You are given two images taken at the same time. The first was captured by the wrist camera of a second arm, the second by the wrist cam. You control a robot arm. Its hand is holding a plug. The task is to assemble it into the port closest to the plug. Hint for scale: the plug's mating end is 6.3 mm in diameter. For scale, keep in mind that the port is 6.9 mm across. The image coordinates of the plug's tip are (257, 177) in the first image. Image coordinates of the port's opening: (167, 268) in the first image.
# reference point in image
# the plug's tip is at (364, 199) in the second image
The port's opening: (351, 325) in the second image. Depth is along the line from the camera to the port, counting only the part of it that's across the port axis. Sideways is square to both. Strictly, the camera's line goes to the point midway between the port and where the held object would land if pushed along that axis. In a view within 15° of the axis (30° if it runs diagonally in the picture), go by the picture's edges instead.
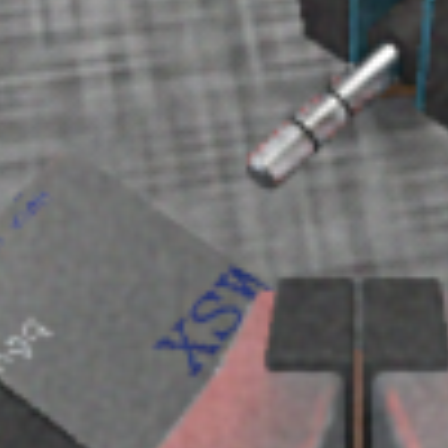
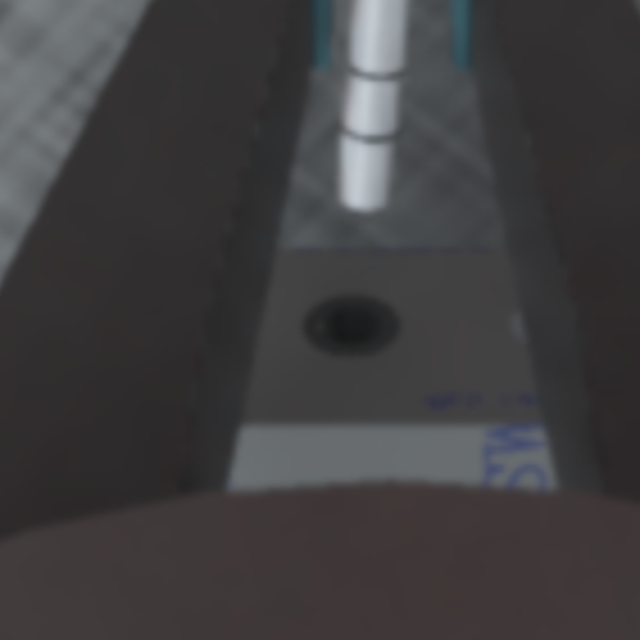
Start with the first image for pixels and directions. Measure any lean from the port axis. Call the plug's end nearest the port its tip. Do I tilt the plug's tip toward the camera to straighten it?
Yes.
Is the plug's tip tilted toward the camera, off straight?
No.
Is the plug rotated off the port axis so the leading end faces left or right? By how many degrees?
4° left
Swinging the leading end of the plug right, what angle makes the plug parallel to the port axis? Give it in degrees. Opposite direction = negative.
4
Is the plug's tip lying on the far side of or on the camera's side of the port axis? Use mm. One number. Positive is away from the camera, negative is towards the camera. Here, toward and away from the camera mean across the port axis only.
-3.5
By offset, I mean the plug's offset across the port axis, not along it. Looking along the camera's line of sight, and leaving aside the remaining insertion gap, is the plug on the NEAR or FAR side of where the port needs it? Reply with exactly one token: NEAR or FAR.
NEAR
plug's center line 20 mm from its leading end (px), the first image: (349, 95)
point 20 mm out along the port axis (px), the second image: (350, 173)
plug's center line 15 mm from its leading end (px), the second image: (375, 78)
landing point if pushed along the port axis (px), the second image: (365, 343)
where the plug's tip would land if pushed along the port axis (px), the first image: (174, 263)
